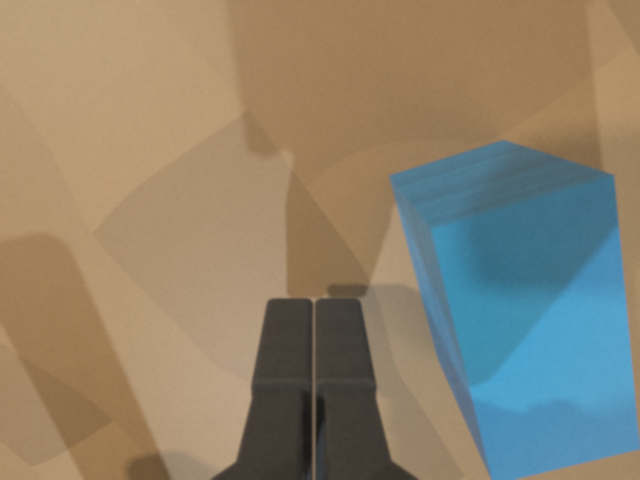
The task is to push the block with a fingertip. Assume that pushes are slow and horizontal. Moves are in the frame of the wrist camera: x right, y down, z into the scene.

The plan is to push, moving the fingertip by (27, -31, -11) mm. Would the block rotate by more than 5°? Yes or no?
Yes

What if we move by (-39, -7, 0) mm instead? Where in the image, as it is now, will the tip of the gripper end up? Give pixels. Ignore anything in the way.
(147, 318)

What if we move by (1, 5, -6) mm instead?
(317, 377)

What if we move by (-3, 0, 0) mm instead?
(300, 346)

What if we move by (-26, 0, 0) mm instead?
(202, 347)
